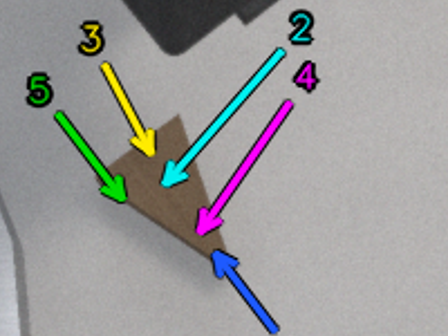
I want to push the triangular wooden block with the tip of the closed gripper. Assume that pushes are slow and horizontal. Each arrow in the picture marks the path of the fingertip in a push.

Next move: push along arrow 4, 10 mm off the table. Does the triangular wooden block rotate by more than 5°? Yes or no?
Yes
